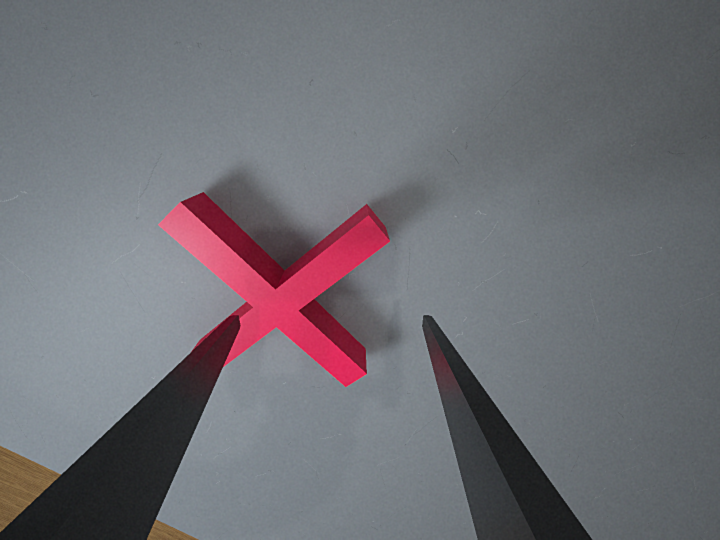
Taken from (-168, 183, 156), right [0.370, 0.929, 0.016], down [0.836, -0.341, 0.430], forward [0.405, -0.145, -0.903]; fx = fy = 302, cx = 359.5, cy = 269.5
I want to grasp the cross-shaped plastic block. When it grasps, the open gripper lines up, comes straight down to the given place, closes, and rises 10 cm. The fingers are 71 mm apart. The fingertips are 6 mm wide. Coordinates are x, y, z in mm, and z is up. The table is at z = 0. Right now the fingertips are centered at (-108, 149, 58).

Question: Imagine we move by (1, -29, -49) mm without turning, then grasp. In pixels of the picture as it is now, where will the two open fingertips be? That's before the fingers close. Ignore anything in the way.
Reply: (226, 286) and (355, 287)

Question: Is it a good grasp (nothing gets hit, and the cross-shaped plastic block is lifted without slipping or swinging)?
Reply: Yes
